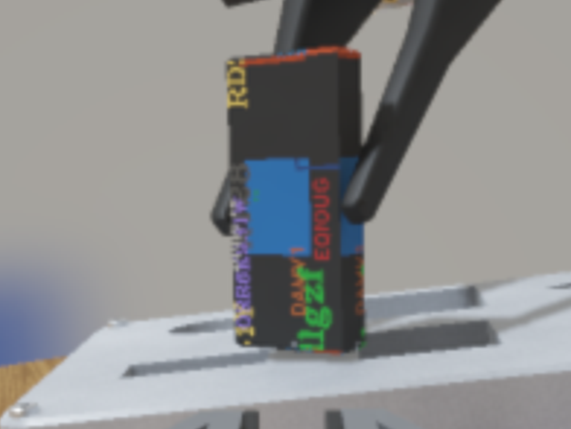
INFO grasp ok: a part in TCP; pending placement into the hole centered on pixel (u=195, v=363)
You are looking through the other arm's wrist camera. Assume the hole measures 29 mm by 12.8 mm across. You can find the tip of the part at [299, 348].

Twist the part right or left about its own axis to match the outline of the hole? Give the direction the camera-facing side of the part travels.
Right
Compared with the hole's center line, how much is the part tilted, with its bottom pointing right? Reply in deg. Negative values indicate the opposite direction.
-6
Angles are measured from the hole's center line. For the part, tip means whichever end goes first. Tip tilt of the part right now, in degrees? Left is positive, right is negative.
+6°
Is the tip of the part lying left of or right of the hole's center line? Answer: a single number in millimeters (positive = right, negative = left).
20.3
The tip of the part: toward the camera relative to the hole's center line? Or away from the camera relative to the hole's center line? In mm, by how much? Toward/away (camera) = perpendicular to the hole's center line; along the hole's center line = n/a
Can't tell exactly from this view: somewhere between 18.0 mm toward and 5.0 mm toward. I'd look again from closer, or from another side.
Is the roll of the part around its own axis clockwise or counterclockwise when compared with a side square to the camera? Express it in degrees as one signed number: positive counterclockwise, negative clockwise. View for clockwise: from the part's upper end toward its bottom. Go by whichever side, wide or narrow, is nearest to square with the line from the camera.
-34
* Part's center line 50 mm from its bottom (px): [292, 77]
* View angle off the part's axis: 81°
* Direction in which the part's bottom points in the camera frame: [0.03, 0.98, 0.17]
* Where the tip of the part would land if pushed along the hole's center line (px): [300, 358]
